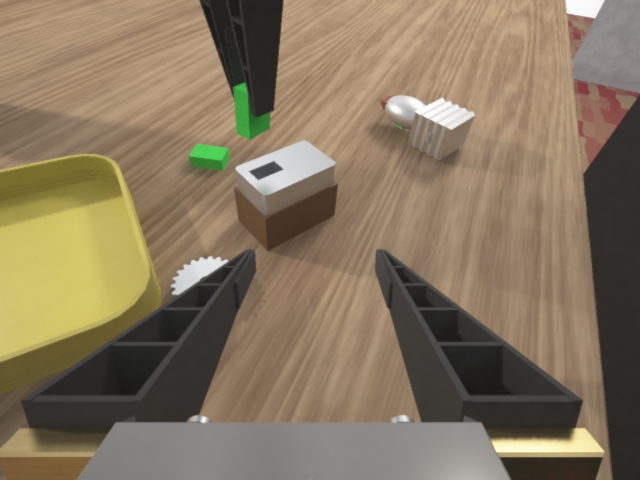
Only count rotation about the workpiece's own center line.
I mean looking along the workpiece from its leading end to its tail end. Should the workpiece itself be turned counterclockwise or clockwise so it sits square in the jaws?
counterclockwise
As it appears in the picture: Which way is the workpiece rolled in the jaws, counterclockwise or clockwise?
counterclockwise
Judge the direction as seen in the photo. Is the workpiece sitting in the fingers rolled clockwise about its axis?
no
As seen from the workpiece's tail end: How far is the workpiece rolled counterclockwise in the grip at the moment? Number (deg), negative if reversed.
16
